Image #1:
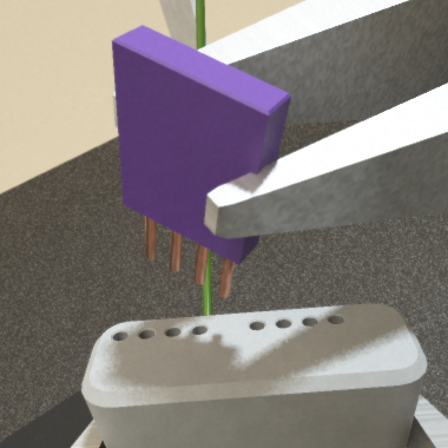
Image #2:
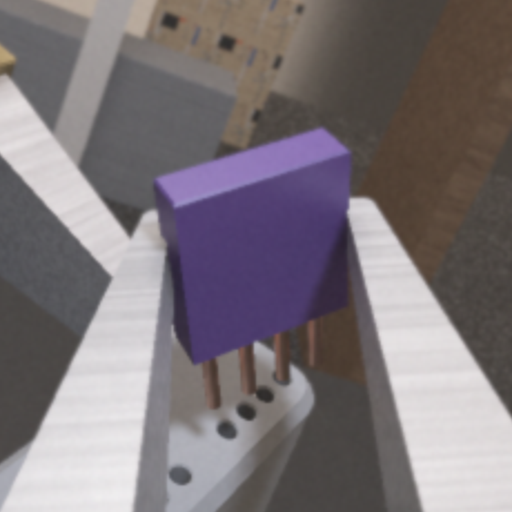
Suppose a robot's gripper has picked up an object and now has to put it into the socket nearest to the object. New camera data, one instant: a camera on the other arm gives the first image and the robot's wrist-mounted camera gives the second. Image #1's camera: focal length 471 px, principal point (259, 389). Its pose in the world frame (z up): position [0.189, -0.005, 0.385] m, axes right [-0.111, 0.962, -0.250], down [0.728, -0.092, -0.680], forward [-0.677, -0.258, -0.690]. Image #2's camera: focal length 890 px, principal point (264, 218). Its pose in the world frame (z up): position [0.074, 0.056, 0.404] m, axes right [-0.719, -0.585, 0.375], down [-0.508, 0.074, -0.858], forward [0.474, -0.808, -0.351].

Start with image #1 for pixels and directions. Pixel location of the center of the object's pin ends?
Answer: (187, 274)
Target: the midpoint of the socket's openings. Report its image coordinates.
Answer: (159, 332)
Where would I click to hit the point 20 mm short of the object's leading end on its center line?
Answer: (194, 174)
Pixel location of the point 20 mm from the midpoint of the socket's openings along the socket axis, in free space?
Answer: (135, 233)
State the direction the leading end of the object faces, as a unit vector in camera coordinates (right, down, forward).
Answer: [-0.18, 0.52, 0.84]
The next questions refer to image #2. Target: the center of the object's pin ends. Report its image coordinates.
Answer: (266, 382)
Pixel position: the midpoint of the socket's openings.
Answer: (256, 402)
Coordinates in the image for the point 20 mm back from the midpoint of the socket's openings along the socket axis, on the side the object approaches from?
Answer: (298, 298)
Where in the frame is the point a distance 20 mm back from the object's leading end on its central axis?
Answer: (259, 264)
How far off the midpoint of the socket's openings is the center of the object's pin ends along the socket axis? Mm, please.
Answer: 10.5 mm
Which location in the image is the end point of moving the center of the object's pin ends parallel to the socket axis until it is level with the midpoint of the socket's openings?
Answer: (244, 436)
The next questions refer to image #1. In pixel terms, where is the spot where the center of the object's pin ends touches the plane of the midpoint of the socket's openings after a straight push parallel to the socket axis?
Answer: (195, 322)
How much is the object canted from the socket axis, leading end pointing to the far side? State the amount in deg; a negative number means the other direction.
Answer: 17
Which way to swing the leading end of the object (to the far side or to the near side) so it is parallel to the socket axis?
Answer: near side
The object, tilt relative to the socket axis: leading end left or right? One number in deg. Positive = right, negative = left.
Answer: -9
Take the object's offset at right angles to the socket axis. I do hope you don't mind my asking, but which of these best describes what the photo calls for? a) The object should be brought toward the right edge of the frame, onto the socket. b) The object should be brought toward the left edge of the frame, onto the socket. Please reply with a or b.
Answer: b
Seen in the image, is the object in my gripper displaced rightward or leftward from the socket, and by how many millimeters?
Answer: Rightward, 7.1 mm
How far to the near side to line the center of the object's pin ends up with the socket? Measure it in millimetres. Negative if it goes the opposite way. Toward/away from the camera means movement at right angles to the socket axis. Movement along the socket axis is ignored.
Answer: 1.0
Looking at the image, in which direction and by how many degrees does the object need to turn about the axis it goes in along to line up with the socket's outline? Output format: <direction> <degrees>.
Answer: counterclockwise 30
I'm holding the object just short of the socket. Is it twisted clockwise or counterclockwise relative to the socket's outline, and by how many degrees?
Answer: Clockwise, 30 degrees.
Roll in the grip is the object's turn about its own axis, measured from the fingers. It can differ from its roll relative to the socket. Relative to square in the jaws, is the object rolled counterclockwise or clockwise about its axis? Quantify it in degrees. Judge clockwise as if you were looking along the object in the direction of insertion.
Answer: 25° counterclockwise
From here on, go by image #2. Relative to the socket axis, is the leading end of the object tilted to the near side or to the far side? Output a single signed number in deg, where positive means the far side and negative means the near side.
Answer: 8
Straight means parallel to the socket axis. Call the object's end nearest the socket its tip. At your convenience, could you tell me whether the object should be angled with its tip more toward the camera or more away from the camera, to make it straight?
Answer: Toward
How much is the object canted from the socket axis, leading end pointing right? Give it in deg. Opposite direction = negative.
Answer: 18
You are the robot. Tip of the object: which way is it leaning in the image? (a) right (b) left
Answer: a
